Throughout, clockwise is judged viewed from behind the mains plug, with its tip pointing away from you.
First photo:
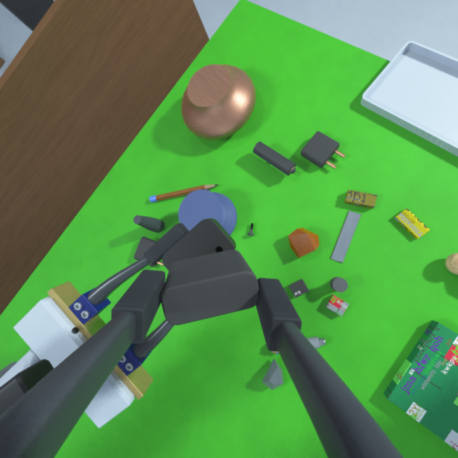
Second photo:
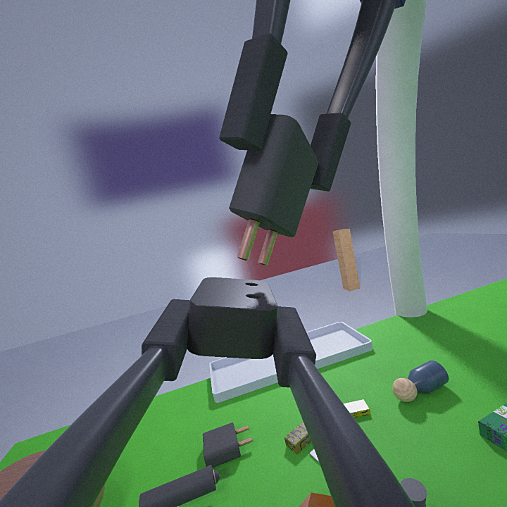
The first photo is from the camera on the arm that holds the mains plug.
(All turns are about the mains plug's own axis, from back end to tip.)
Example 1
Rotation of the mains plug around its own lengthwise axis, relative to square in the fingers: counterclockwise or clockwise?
Counterclockwise
